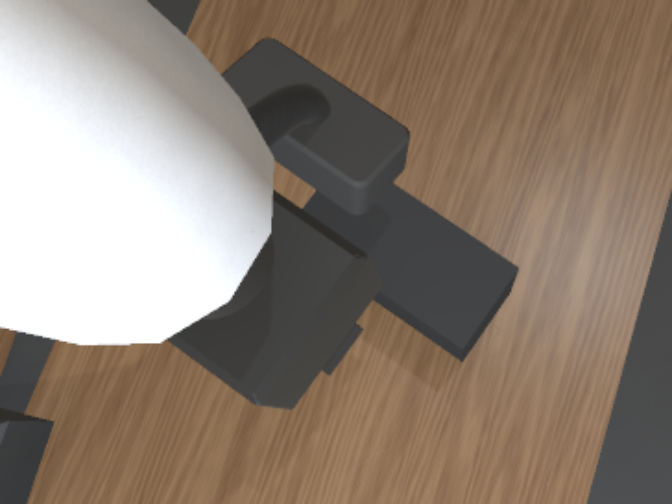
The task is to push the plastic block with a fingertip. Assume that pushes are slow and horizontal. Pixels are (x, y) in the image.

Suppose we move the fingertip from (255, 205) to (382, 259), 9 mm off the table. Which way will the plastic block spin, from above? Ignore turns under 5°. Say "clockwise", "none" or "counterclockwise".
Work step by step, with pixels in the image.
In the image, it goes mostly right.
The center of mass is at (407, 262). Projected to the push's height, it's at (410, 272).
The push's line passes through the center of mass.
Pushing right, through the center of mass, slides it with almost no turn.
Answer: none
